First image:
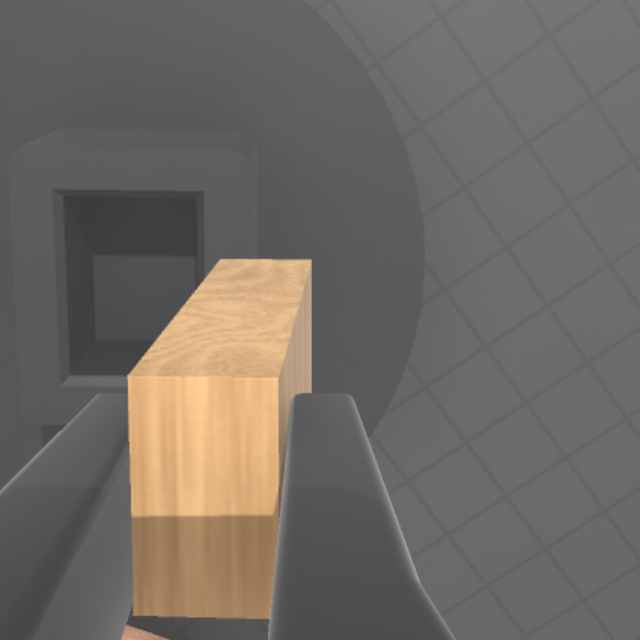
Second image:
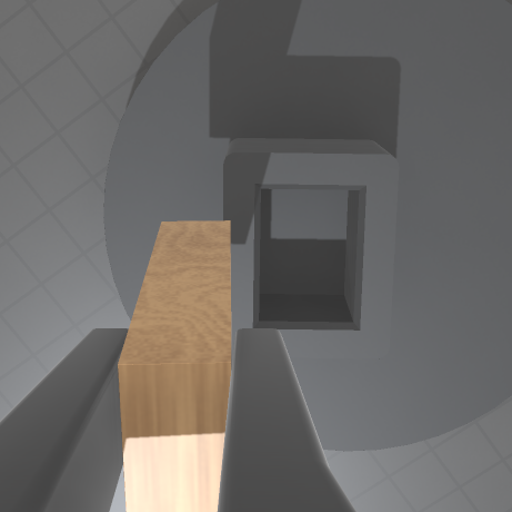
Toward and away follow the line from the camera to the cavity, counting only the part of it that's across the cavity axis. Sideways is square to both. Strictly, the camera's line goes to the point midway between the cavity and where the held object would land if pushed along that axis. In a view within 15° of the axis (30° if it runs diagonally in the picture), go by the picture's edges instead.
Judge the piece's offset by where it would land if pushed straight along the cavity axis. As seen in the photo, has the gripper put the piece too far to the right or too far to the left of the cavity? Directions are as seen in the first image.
It has put it too far to the right.

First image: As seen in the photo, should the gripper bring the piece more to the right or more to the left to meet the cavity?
It should bring it more to the left.

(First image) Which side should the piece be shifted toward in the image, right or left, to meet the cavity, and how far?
Left, 20.9 mm

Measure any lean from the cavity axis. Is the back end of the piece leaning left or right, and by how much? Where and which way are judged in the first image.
Left, 3.8°

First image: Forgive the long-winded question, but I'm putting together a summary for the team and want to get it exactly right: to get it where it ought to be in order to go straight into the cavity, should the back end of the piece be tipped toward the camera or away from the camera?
Away

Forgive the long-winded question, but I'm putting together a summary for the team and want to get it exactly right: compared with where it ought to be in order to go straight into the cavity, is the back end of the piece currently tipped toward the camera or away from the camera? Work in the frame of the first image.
Toward

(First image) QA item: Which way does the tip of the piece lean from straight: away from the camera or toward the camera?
The tip leans 2.6° away from the camera.
